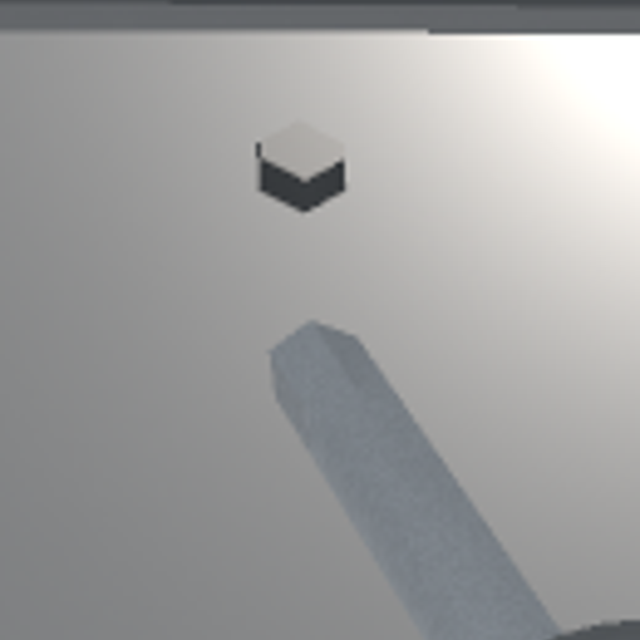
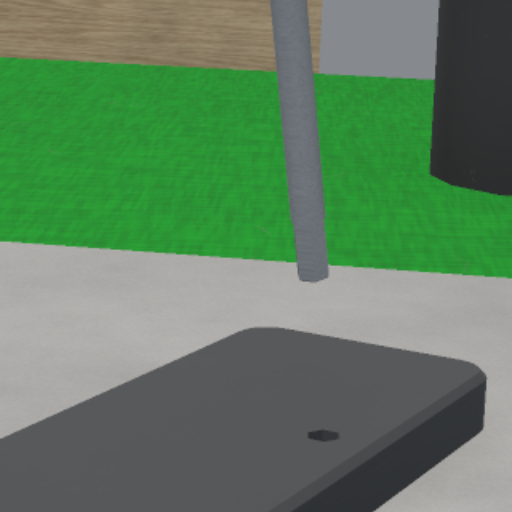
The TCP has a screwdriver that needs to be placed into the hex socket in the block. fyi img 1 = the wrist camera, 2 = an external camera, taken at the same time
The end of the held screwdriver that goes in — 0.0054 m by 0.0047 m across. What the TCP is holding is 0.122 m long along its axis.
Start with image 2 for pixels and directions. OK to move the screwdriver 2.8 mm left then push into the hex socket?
Not yet. That move goes the wrong way. Tilt the screwdriver's back end 7 deg right and 12 deg to the far side, pivoting on its tip. Roll it 4 deg clockwise, as seen from its back end. Shift the screwdriver 2.8 mm right. Then push it straight in.
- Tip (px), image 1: (315,365)
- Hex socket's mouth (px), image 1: (301,167)
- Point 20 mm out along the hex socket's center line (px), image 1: (296,280)
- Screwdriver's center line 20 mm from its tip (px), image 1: (411,512)
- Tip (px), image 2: (313,276)
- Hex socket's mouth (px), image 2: (323,435)
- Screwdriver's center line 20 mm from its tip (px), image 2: (302,158)
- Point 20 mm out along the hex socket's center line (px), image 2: (329,314)
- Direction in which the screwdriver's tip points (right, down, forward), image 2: [0.04, 0.92, 0.39]
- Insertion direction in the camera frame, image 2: [-0.06, 0.98, 0.19]
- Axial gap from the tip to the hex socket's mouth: 26.0 mm
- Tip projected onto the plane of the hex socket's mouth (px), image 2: (306,434)
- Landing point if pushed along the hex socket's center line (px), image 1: (319,210)
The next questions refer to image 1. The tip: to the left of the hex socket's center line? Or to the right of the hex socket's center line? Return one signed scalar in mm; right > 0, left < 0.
1.1
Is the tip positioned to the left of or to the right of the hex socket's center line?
Right
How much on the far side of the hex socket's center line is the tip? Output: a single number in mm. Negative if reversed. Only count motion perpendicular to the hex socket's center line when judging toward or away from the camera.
2.6
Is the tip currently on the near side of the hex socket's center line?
No
